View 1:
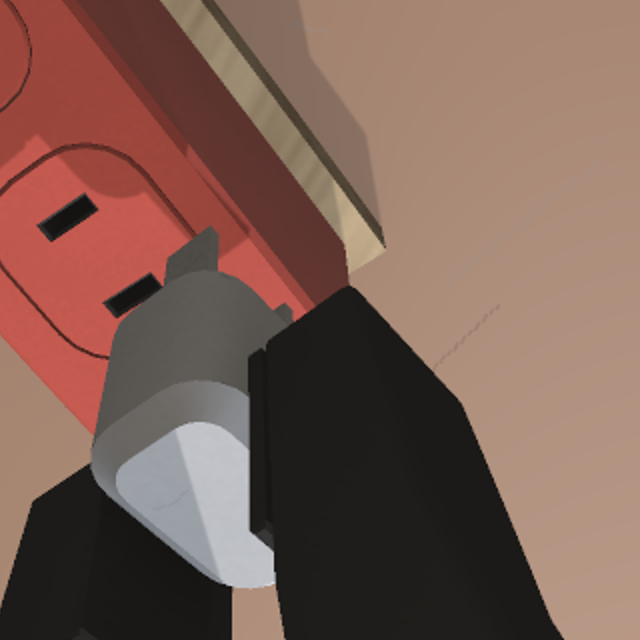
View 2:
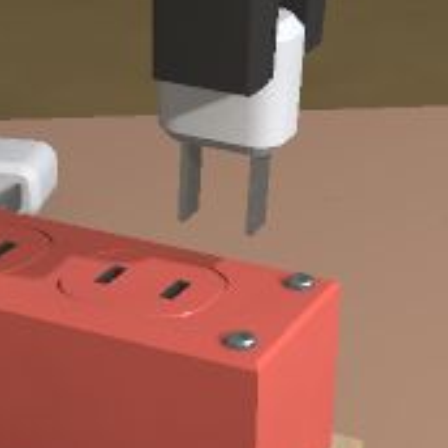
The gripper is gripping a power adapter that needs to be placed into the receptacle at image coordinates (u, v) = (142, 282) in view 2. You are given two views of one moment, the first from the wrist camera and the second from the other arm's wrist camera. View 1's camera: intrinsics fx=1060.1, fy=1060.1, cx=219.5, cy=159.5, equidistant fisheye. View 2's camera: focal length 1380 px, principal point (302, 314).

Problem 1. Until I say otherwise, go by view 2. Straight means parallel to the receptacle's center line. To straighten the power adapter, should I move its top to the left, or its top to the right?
Top to the left
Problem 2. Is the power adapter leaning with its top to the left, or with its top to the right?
Top to the right
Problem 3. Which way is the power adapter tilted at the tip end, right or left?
Left
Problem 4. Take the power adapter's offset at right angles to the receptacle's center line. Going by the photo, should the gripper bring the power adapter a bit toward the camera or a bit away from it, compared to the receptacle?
A bit toward the camera, 8.2 mm.
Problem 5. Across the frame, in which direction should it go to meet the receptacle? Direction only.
left
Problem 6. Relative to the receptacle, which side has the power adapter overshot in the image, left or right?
Right
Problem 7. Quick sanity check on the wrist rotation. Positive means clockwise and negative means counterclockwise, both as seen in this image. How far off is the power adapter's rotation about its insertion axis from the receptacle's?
-4°
